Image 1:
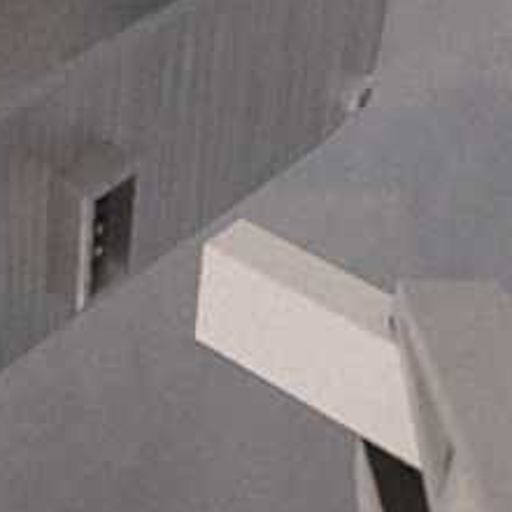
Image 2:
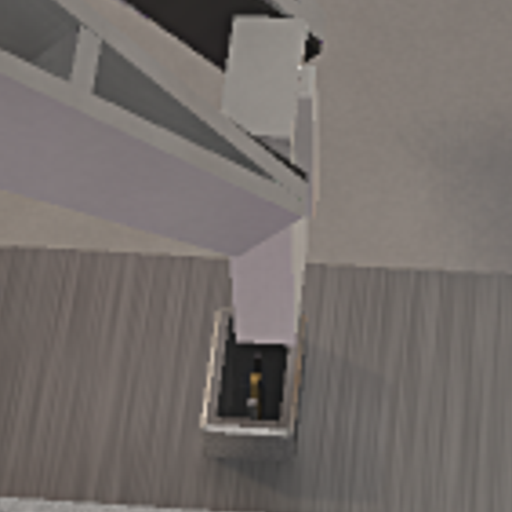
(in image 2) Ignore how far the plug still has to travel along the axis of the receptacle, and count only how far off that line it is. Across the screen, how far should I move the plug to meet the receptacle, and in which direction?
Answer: 1.8 mm to the left

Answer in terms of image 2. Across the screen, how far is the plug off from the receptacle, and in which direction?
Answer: 1.8 mm to the right

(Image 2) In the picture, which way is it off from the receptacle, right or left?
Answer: right
